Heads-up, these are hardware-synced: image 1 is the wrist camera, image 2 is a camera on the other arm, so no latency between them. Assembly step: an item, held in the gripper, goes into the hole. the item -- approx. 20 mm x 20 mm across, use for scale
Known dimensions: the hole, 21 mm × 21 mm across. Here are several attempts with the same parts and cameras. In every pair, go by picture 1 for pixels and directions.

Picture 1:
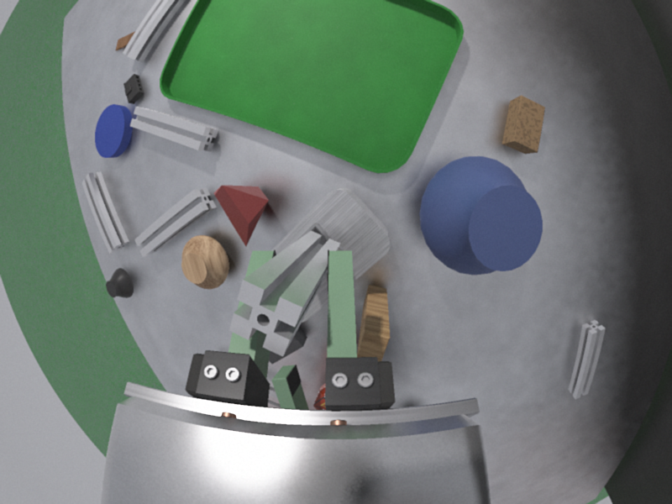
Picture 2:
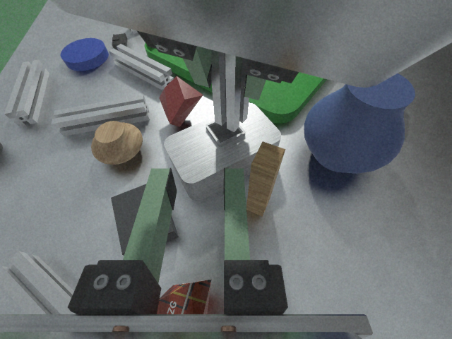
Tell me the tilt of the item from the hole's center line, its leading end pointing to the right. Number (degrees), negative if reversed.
-1
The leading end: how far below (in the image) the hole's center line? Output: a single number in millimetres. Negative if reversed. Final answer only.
-2.2
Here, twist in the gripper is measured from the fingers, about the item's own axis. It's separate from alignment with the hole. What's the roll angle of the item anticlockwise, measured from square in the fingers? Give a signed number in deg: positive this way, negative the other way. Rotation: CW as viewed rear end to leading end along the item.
-22
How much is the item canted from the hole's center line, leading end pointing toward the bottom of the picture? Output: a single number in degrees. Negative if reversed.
2
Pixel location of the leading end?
[319, 251]
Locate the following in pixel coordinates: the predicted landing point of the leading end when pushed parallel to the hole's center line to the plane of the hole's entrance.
[322, 247]
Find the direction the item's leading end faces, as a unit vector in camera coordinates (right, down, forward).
[0.13, -0.23, 0.97]
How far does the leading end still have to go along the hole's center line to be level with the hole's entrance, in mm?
9.7 mm

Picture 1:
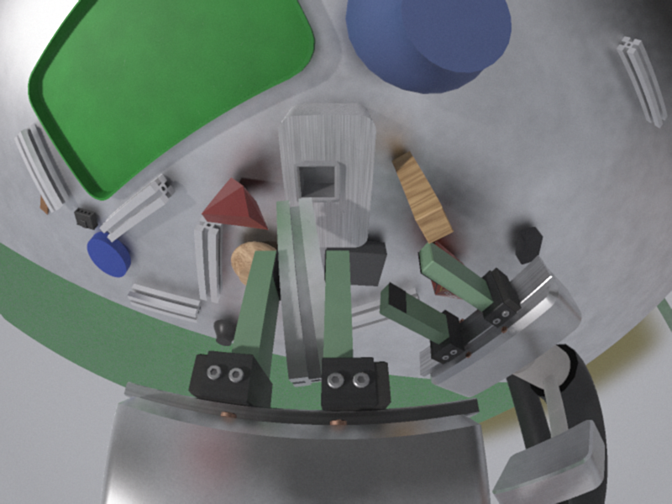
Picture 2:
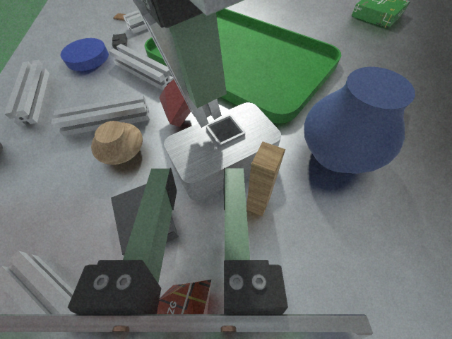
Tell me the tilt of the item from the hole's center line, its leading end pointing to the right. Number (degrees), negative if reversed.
-12
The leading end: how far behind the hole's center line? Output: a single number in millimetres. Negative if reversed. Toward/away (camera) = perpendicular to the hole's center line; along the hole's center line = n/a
13.5
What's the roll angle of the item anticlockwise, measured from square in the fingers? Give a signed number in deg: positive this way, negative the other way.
-1
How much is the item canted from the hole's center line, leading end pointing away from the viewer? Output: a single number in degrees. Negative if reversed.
-10
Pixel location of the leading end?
[295, 211]
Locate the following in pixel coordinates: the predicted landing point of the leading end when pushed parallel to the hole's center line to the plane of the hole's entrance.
[298, 199]
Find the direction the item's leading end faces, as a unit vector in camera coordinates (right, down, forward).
[-0.16, -0.80, 0.58]
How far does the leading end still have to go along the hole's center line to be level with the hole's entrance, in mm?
14.0 mm

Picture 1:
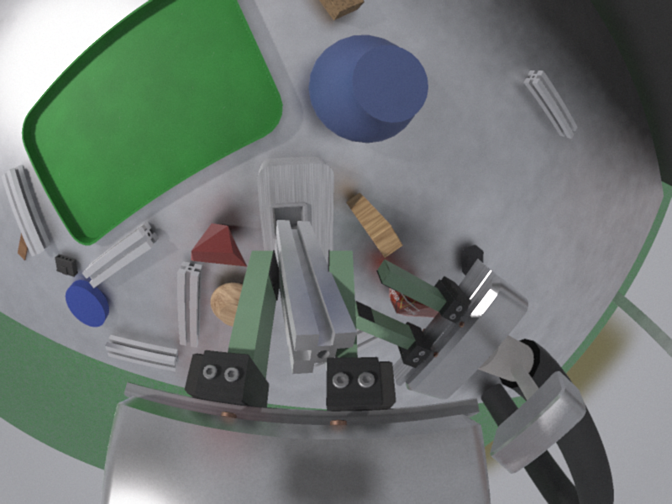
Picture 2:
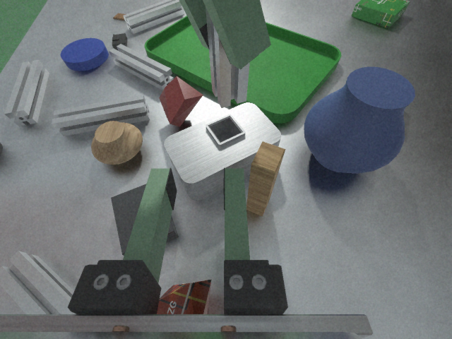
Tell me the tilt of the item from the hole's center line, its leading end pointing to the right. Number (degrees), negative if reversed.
-3
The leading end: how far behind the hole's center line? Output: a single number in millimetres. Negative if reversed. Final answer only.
-4.5
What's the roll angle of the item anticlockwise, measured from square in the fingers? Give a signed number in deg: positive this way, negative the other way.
-9
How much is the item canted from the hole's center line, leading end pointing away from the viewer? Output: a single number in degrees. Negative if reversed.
0
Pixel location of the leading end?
[291, 235]
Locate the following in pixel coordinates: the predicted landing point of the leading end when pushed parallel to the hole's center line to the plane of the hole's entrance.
[289, 215]
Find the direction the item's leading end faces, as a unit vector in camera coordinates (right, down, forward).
[-0.24, -0.47, 0.85]
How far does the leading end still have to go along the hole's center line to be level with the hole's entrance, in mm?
34.9 mm
